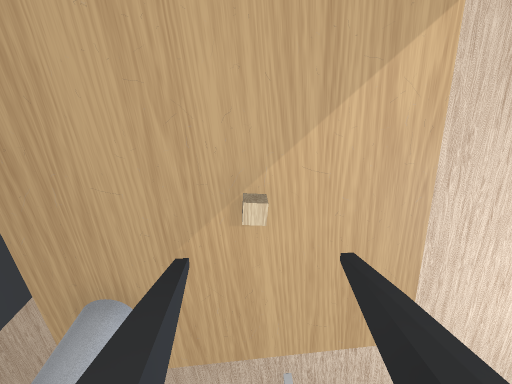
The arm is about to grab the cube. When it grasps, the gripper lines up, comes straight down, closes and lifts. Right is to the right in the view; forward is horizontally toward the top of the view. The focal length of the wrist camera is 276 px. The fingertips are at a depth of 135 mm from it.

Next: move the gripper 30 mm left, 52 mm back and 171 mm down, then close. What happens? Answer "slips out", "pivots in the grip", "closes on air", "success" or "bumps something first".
bumps something first

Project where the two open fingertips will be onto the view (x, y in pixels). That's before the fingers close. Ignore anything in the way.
(192, 208) and (258, 206)

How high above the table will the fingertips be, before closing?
9 mm
